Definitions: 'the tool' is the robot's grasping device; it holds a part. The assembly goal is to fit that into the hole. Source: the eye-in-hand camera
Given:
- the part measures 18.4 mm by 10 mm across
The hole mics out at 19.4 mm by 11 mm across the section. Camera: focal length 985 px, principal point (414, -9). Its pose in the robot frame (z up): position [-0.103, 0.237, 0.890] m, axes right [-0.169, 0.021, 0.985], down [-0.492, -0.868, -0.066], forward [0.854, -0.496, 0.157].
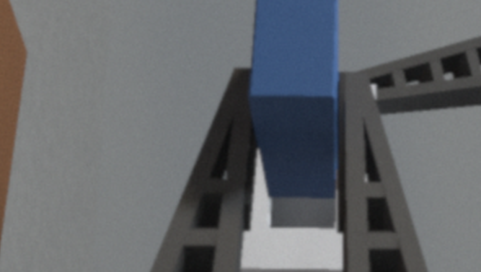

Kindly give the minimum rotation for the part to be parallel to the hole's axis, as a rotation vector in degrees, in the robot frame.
[2, 1, 0]

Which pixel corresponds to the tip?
(304, 140)

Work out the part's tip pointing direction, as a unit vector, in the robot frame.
[0.51, -0.86, 0.04]

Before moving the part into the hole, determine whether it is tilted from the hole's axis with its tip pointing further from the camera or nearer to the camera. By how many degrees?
further, 1°

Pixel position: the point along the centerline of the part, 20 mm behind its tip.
(300, 88)

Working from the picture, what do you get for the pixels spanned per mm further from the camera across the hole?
5.7

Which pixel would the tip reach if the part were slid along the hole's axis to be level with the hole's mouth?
(303, 173)

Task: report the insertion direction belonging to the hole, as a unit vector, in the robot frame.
[0.51, -0.86, 0.00]

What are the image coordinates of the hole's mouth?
(303, 171)

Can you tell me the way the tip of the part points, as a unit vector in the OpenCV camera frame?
[-0.07, 0.49, 0.87]

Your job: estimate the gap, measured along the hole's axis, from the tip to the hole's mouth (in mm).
14.9 mm

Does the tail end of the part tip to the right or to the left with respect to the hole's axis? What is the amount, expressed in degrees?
left, 2°

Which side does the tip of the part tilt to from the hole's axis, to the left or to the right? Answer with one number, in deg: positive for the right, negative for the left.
2
